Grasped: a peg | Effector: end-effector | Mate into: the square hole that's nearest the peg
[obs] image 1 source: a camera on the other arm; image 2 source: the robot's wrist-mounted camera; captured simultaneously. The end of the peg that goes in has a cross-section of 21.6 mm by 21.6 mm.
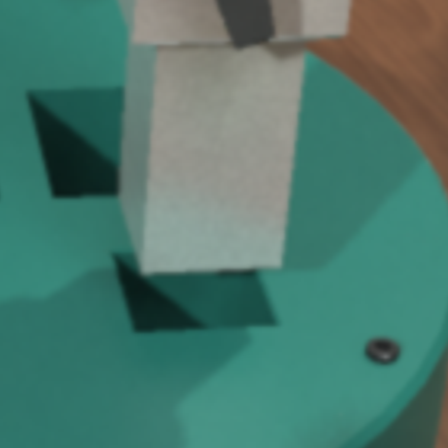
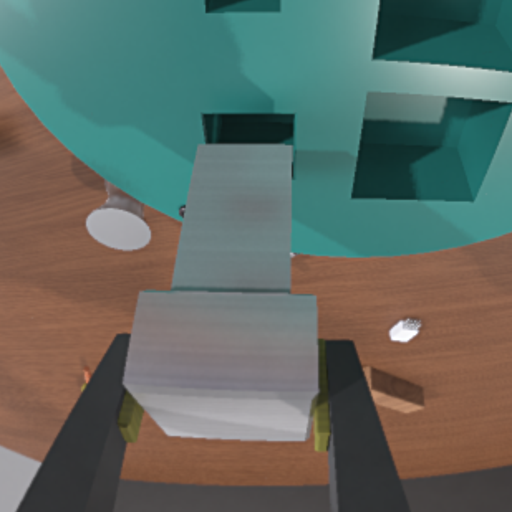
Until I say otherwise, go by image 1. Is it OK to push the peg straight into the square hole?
Yes. It's lined up and straight, so slide it straight in.

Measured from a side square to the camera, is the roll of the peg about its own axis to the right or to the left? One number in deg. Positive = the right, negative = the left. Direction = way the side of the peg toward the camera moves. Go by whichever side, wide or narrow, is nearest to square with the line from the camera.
14
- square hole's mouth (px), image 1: [193, 286]
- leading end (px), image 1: [197, 235]
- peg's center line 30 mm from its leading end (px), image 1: [211, 67]
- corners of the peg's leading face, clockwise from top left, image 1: [124, 204], [246, 198], [274, 268], [145, 274]
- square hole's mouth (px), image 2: [250, 148]
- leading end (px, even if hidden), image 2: [247, 175]
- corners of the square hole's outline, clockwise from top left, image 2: [203, 115], [294, 115], [293, 178], [212, 178]
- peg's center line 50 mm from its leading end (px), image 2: [231, 368]
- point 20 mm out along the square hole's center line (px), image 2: [245, 206]
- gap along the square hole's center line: 9.8 mm
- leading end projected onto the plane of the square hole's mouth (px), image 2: [250, 148]
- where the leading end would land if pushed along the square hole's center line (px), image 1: [193, 286]
